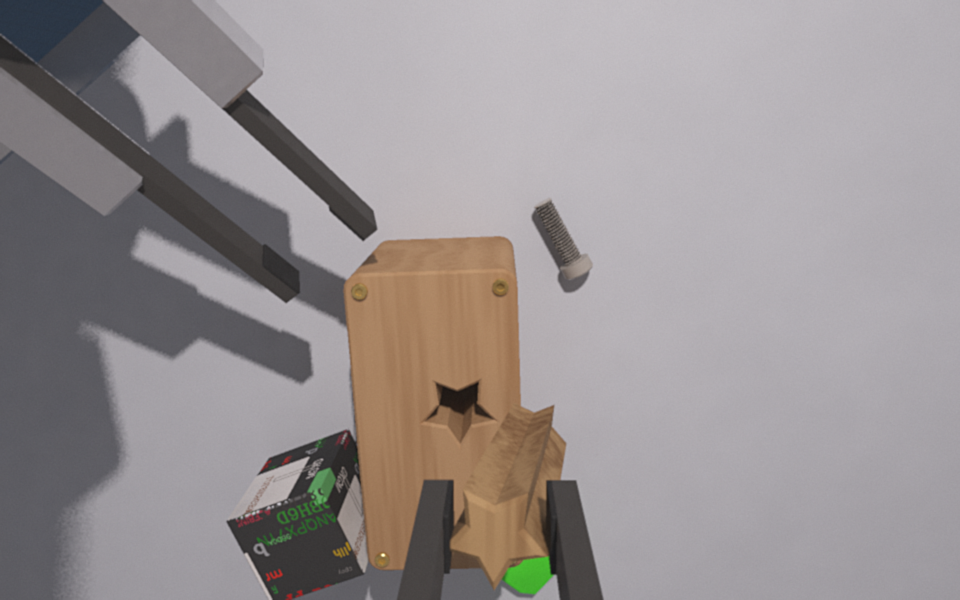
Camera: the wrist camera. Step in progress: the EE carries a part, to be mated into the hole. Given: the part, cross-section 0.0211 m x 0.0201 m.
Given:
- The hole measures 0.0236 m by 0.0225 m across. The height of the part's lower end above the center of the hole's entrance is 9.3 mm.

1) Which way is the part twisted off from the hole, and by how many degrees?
Clockwise, 2°
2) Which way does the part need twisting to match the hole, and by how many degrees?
Counterclockwise, 2°
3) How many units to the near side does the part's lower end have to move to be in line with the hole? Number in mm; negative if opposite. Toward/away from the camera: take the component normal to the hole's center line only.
2
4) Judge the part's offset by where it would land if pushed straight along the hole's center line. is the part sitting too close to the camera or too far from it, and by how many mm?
too far from the camera, 2 mm
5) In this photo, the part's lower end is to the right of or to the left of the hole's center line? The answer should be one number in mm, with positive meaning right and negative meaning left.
25
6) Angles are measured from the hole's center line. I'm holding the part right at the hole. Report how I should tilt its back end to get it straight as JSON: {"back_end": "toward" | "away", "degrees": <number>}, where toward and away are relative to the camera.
{"back_end": "away", "degrees": 12}
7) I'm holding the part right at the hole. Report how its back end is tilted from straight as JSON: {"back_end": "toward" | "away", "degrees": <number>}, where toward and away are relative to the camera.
{"back_end": "toward", "degrees": 12}
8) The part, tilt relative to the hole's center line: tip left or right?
Right
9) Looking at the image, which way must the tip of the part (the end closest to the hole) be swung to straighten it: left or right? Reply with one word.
left
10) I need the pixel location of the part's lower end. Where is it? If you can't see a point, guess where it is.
[534, 430]
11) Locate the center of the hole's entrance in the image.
[458, 411]
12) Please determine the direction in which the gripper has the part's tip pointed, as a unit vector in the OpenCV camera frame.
[0.16, -0.05, 0.99]
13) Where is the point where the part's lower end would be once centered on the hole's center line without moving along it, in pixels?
[456, 422]
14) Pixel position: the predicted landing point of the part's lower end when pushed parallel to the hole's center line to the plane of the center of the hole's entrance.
[532, 418]
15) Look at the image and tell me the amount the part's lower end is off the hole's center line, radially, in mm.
25 mm
